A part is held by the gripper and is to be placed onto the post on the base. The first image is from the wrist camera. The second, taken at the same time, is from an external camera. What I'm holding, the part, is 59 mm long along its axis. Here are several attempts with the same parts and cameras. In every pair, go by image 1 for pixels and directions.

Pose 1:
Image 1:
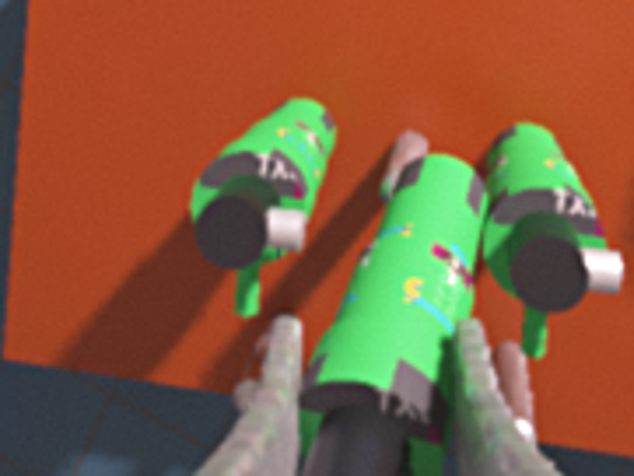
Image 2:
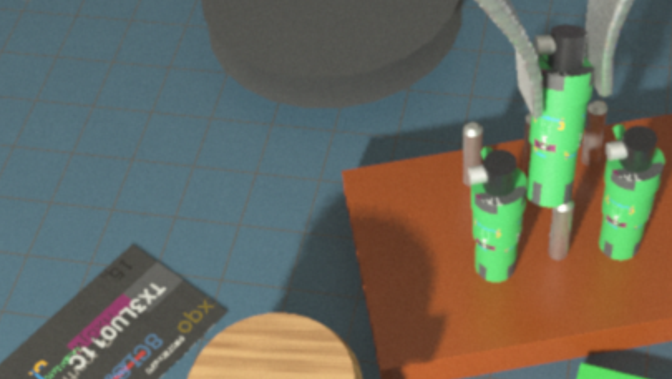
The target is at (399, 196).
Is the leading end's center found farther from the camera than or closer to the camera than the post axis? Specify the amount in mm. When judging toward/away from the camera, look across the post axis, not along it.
Closer, 5.2 mm
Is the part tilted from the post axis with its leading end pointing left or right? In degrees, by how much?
Right, 6 degrees
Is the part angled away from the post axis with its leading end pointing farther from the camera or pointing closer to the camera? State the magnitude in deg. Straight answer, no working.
Closer, 21 degrees
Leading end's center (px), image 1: (441, 192)
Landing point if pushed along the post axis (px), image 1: (443, 174)

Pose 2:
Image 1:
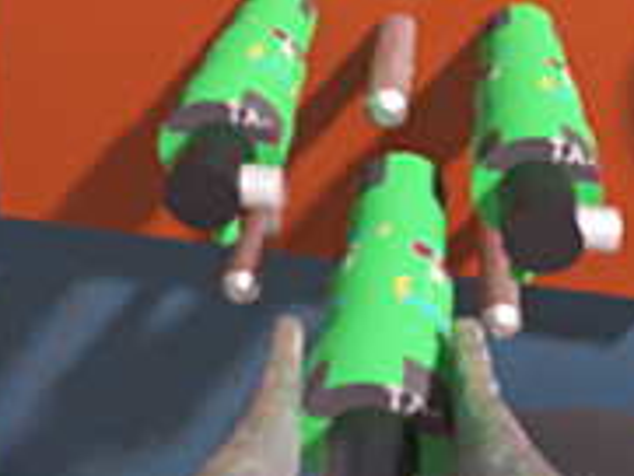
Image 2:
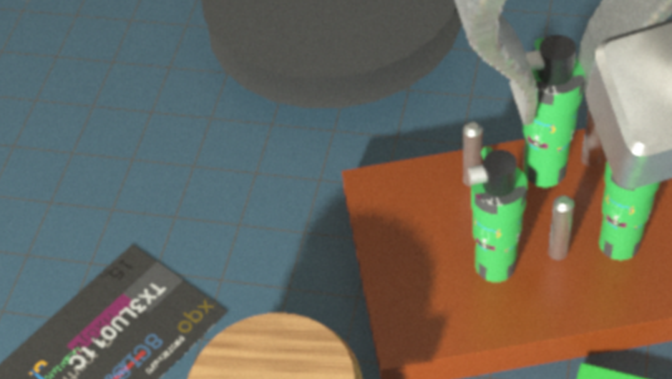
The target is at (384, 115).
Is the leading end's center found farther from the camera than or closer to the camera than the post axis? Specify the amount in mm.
Farther, 12.0 mm
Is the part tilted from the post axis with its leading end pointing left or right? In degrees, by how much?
Right, 1 degree
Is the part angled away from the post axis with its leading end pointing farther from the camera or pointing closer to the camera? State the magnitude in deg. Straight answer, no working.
0 degrees
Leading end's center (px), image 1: (401, 191)
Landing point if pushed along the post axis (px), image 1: (403, 180)

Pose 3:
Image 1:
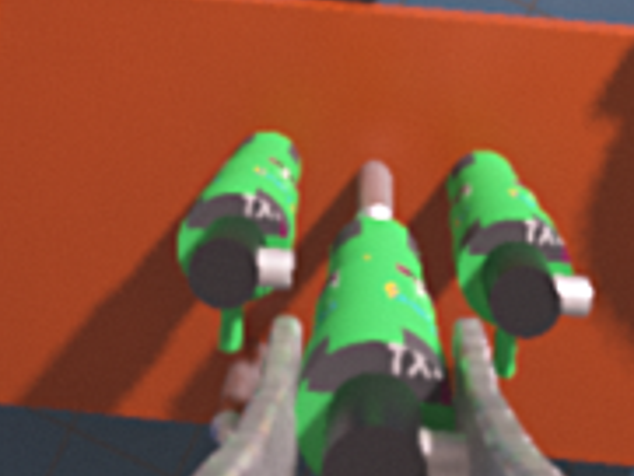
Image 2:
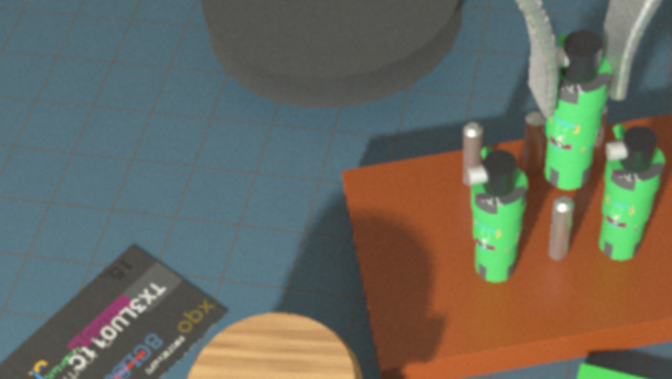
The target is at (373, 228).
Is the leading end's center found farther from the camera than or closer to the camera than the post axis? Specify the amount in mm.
0.0 mm
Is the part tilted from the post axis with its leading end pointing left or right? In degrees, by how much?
0 degrees
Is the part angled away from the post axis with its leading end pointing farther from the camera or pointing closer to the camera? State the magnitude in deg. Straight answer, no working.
0 degrees
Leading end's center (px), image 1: (373, 260)
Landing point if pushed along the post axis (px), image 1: (373, 228)

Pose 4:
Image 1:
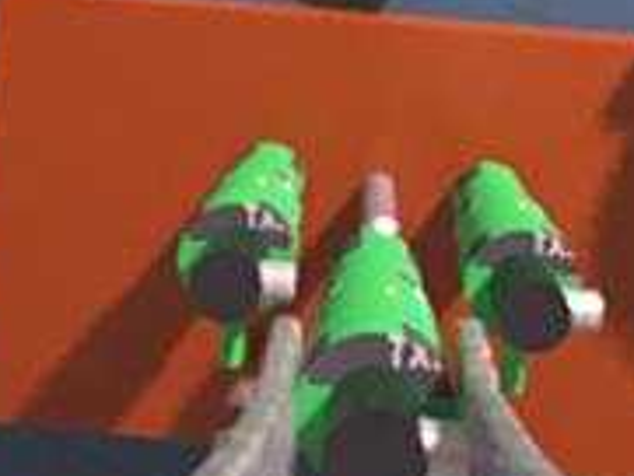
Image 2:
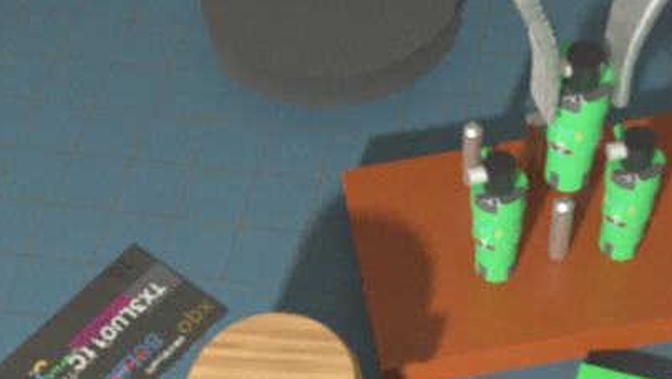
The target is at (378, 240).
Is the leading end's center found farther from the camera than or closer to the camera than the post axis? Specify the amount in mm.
Farther, 1.8 mm
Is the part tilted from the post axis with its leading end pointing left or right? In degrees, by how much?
0 degrees
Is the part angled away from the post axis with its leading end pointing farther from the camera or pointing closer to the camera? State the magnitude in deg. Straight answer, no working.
Farther, 3 degrees
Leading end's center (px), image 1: (373, 276)
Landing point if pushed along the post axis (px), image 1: (373, 250)

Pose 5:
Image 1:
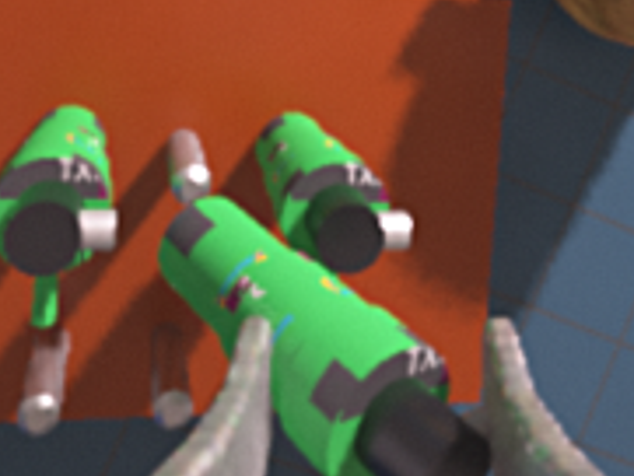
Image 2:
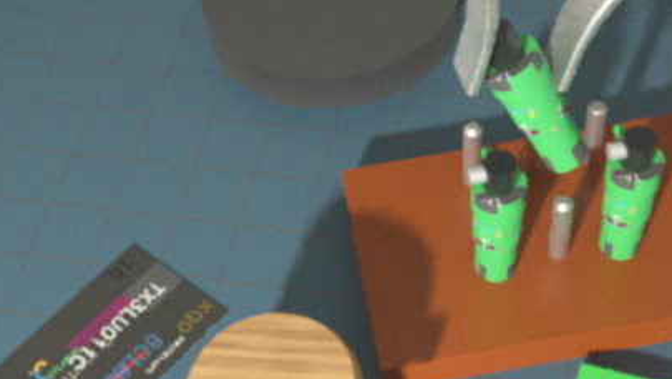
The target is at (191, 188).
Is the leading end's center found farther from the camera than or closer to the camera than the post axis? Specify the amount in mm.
Farther, 2.0 mm
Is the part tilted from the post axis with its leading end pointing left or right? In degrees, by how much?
Left, 21 degrees
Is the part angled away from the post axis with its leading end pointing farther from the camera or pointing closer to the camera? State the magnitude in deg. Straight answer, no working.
Closer, 16 degrees
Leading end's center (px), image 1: (200, 241)
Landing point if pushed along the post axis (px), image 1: (191, 199)
